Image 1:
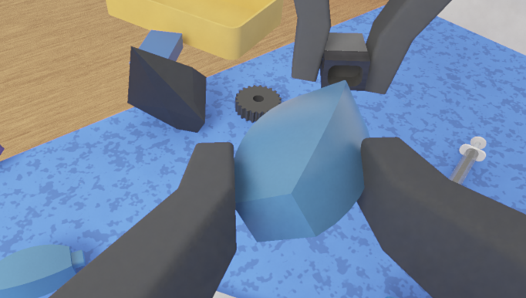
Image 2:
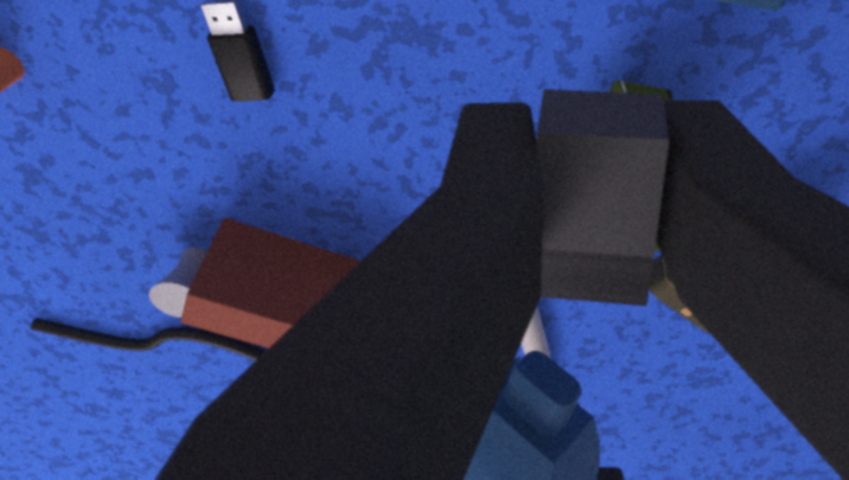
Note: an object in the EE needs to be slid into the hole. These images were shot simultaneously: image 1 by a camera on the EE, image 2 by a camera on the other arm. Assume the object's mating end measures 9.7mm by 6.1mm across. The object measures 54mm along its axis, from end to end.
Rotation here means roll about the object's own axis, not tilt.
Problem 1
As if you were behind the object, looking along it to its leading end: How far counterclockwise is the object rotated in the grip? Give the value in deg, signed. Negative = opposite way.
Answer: 31
